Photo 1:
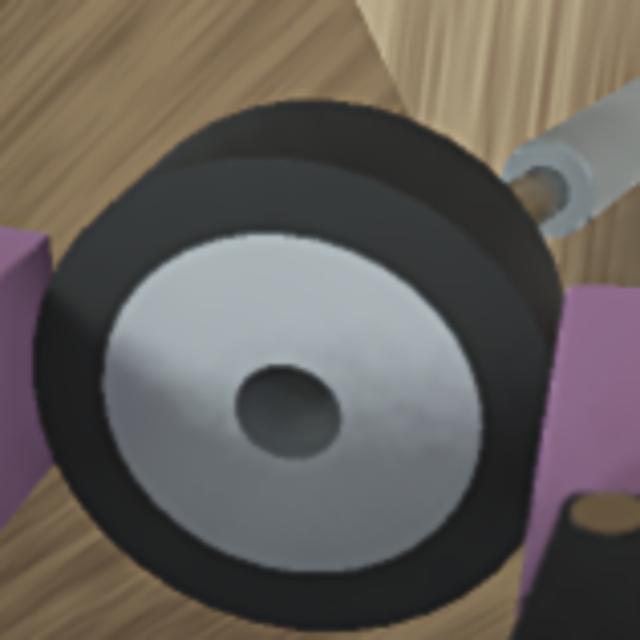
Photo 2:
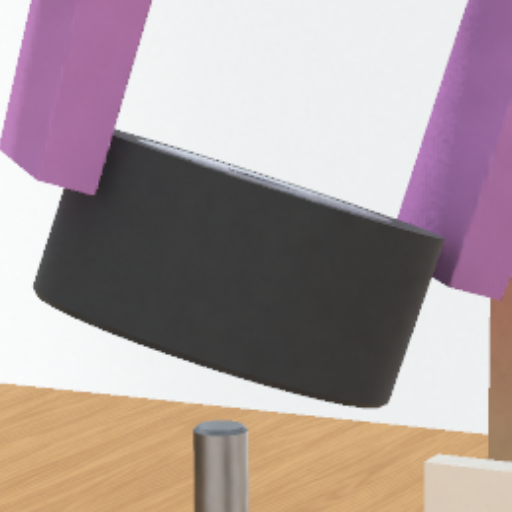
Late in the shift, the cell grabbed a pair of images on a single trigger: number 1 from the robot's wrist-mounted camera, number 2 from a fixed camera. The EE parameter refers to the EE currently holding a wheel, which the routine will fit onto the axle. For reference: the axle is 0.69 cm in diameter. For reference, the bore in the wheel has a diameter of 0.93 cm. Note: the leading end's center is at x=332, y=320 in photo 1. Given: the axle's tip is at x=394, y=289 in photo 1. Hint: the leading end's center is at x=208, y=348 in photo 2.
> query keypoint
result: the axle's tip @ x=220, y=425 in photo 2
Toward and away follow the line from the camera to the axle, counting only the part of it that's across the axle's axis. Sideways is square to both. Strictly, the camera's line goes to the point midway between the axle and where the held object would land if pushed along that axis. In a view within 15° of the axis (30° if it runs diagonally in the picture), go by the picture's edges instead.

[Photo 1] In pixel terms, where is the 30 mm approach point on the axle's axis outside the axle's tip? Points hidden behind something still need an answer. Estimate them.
x=235, y=387
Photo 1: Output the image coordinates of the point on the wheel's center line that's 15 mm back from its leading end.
x=303, y=381
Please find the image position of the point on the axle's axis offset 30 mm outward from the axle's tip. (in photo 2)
x=218, y=186
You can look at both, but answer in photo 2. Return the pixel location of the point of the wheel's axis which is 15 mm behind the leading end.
x=246, y=233
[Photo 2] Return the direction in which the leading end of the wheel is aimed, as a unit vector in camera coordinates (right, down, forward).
[-0.30, 0.94, 0.16]
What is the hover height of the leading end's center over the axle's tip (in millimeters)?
10.0
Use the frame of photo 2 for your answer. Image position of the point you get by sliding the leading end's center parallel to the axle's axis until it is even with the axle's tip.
x=209, y=427
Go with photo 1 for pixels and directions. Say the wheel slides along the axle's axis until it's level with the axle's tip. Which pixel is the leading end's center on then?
x=379, y=291
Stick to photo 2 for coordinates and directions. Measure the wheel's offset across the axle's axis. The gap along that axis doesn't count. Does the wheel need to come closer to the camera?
No.
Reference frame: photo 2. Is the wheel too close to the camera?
Yes.
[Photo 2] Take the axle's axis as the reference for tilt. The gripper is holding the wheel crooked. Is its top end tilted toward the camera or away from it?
away
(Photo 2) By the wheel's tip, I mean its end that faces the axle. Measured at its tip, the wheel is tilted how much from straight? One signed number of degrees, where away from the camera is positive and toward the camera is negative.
-5°
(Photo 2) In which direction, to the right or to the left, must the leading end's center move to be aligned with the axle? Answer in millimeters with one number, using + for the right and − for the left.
+1.4
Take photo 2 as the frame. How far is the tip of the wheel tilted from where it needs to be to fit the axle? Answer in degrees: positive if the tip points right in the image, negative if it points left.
-19°
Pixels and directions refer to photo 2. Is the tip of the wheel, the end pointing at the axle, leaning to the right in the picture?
No
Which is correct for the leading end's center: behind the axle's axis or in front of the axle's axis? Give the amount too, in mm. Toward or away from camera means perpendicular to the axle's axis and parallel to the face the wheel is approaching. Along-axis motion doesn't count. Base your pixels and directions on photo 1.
1.6 mm behind
